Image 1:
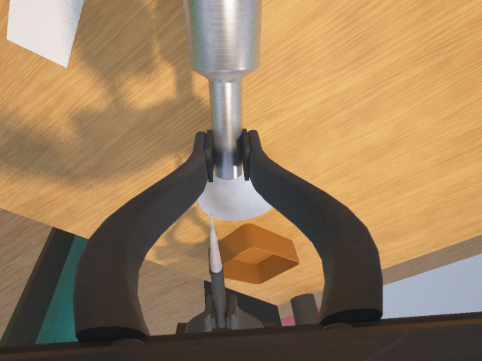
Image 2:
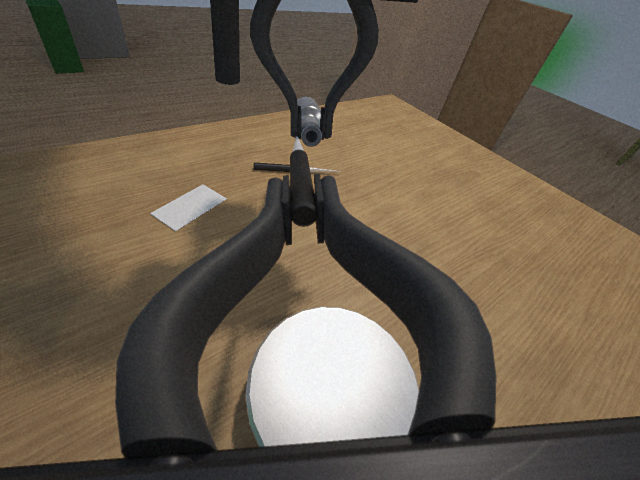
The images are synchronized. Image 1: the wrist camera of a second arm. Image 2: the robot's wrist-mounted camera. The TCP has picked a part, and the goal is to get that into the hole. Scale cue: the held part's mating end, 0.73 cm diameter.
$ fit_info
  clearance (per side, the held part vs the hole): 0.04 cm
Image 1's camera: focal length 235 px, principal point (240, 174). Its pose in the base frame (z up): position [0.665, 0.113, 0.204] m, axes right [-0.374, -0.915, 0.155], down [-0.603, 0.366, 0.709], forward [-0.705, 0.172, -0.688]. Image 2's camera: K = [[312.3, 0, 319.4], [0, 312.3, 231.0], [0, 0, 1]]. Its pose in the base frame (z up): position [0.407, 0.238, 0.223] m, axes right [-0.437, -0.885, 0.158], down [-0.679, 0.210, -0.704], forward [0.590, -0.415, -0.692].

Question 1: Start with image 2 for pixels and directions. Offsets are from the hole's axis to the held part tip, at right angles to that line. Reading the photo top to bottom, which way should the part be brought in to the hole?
Toward the bottom
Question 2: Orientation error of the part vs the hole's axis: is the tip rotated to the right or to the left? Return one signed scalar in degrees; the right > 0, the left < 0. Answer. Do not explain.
-1
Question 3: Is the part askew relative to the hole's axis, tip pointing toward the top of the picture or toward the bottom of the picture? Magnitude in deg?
Up, 1°
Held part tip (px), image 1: (210, 215)
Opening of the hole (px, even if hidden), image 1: (228, 173)
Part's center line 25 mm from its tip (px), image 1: (214, 247)
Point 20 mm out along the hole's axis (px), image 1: (229, 204)
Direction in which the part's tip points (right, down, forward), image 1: [-0.02, -0.86, -0.50]
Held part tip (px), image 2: (296, 137)
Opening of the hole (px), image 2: (311, 136)
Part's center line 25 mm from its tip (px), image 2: (297, 148)
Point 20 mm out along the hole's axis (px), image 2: (313, 143)
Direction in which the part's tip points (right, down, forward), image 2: [-0.08, -0.49, 0.87]
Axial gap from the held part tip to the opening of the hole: 23.9 mm
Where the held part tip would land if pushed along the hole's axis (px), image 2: (296, 130)
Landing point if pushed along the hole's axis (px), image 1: (207, 177)
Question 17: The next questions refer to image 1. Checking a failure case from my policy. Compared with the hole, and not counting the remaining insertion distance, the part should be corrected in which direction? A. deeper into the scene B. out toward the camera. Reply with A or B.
A
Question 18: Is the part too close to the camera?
Yes.
